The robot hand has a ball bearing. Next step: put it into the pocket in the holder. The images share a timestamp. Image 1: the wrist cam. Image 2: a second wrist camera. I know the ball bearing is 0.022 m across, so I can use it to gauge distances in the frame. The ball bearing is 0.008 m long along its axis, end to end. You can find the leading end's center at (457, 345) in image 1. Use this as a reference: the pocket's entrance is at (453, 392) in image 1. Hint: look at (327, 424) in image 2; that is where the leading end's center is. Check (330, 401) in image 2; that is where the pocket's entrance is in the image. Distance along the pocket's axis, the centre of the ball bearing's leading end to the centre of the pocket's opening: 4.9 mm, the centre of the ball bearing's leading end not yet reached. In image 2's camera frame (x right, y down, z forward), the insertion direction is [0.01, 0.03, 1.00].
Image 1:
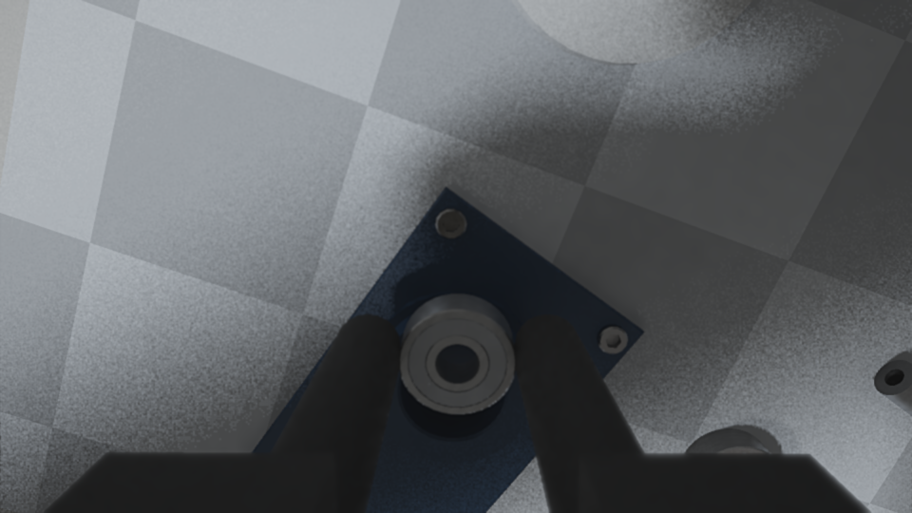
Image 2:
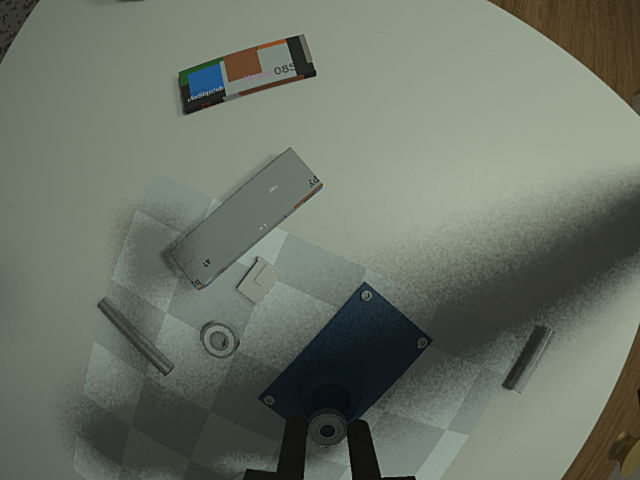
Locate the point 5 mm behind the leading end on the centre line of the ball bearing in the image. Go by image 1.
(457, 357)
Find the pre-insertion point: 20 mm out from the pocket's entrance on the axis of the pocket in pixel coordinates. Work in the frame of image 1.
(451, 446)
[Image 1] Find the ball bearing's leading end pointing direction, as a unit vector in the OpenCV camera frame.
[0.01, -0.31, 0.95]
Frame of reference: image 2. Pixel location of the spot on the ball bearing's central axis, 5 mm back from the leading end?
(327, 428)
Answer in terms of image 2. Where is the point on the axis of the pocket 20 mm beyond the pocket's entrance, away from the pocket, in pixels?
(332, 418)
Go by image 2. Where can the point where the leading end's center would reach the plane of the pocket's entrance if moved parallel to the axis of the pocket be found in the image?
(326, 420)
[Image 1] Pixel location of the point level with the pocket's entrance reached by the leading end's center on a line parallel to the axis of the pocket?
(457, 335)
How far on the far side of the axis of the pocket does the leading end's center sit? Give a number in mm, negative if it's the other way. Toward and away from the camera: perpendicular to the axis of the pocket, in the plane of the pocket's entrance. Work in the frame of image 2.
+12.9
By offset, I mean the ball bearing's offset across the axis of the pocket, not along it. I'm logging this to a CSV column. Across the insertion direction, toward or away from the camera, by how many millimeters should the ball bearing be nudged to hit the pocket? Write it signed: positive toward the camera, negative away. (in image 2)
12.9
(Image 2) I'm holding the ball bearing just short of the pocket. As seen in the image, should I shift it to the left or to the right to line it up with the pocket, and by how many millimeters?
To the right, 2.8 mm
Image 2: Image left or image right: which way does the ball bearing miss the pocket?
Image left
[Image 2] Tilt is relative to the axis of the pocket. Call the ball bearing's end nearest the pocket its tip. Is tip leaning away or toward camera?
away
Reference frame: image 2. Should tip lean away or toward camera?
toward
